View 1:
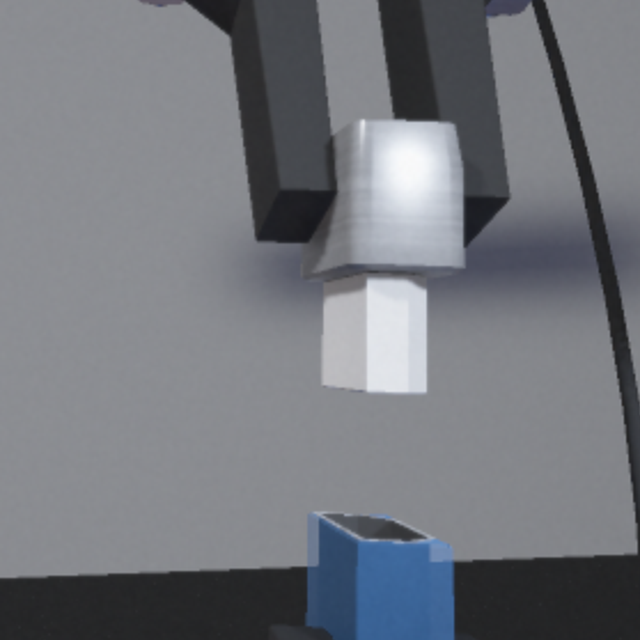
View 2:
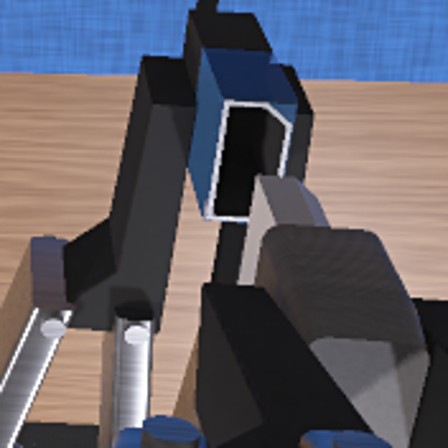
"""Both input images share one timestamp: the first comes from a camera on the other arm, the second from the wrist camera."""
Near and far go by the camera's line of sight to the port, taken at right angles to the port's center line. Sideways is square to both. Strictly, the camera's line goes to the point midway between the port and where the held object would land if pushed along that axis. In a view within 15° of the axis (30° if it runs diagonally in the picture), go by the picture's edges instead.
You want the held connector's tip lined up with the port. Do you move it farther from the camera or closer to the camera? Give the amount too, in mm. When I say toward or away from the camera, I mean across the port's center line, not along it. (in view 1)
0.0 mm
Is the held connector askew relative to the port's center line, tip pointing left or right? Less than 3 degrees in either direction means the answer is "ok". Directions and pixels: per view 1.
ok
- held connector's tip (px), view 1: (375, 391)
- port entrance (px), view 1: (374, 526)
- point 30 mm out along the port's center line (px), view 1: (375, 300)
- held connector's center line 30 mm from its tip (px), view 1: (376, 170)
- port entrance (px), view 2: (249, 163)
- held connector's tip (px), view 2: (277, 235)
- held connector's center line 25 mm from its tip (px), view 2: (327, 366)
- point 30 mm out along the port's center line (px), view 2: (299, 293)
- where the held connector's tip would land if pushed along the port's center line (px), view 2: (249, 163)
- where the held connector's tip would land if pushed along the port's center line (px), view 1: (374, 526)
